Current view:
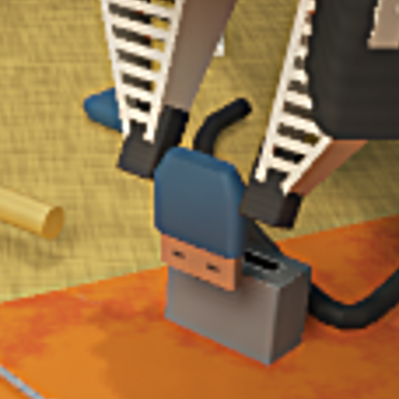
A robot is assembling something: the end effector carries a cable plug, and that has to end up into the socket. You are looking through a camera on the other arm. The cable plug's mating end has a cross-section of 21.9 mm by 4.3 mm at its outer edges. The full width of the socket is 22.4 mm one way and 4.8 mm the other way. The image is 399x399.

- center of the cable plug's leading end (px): (200, 272)
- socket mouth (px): (240, 253)
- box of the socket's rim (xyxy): [200, 236, 281, 271]
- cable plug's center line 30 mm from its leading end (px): (201, 160)
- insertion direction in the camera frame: [-0.02, 0.87, 0.50]
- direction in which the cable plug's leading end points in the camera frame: [0.06, 0.83, 0.56]
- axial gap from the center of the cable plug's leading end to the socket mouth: 2.4 mm
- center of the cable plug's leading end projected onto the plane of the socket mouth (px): (199, 281)
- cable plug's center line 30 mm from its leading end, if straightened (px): (210, 156)
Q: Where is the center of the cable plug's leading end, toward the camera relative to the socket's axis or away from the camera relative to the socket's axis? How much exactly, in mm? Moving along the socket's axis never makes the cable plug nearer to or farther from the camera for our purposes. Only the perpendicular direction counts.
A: toward, 15.9 mm
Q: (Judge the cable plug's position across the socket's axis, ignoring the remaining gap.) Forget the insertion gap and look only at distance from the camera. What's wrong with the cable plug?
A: Too close to the camera.
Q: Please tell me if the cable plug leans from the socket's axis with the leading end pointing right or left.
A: right
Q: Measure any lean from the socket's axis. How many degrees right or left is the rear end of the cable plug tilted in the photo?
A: 4° left.
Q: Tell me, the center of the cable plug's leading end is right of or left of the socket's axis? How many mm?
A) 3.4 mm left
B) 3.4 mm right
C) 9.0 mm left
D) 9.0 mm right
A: C
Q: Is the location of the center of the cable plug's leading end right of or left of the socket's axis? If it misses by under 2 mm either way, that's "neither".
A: left
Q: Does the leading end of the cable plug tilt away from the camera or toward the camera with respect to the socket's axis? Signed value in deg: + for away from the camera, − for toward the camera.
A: 5
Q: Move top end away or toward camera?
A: away
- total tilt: 6 deg
